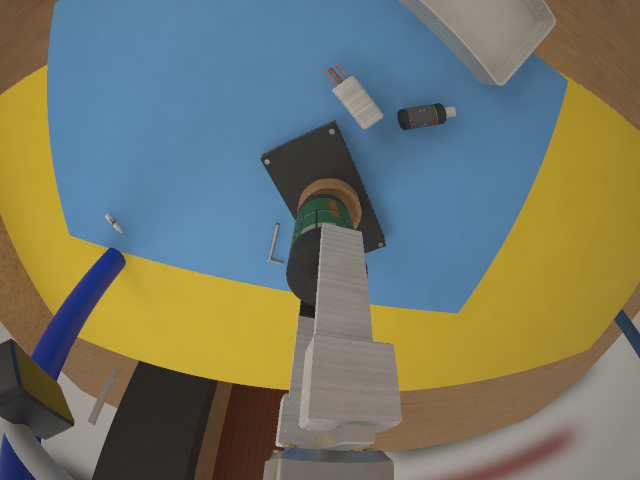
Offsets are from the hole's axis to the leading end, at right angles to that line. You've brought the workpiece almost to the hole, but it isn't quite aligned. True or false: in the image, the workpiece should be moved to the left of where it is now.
False

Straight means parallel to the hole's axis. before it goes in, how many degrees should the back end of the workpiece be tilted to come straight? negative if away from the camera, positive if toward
-8°

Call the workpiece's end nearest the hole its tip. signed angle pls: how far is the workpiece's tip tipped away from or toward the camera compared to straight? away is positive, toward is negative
+8°
